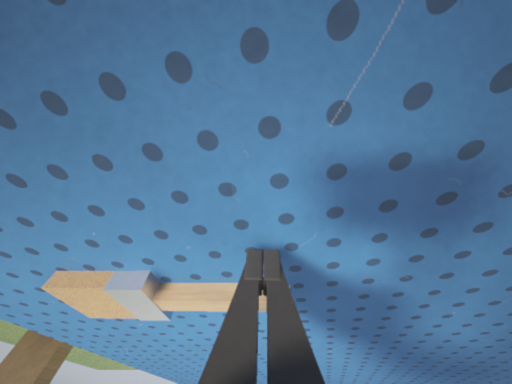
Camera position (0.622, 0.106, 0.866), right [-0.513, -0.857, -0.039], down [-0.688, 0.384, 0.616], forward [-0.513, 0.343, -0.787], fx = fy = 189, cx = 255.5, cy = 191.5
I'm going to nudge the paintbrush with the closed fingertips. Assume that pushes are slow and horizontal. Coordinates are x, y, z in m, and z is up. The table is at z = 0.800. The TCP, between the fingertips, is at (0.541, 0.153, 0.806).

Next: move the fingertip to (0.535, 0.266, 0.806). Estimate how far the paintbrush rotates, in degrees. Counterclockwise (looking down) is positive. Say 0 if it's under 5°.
0
